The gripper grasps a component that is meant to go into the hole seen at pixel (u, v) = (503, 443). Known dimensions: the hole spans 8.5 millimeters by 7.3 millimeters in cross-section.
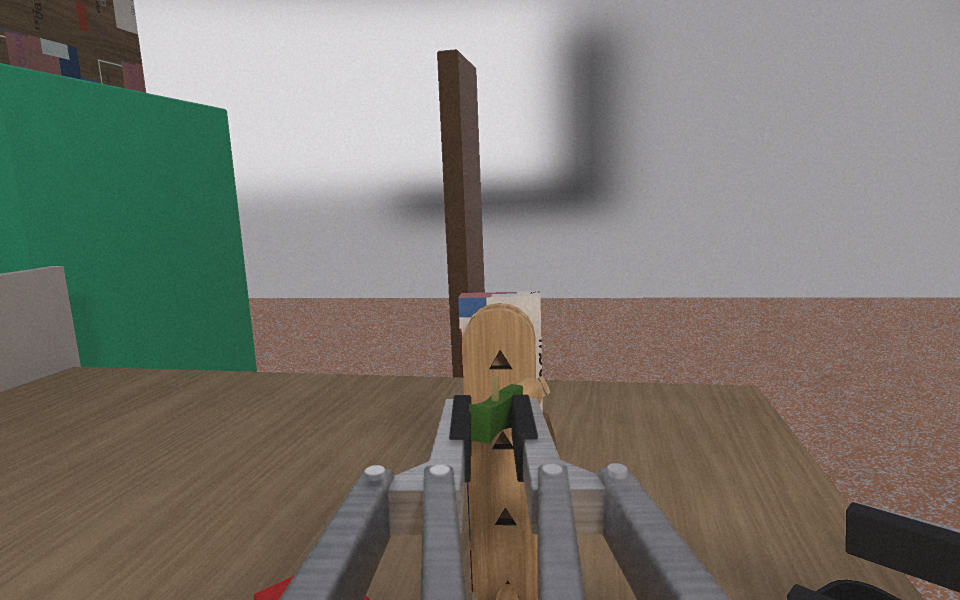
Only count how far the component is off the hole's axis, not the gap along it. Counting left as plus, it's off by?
-15.2 mm
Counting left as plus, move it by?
15.2 mm
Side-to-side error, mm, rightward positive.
15.2 mm
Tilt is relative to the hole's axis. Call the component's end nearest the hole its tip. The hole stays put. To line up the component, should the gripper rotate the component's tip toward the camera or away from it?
Rotate the tip 5° toward the camera.
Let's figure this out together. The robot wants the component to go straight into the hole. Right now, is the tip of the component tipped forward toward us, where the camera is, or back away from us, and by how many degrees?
Back away from us, 5 degrees.
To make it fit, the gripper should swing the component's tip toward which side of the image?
Left
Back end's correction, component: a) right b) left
a
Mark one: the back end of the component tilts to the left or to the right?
left
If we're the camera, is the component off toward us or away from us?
toward us
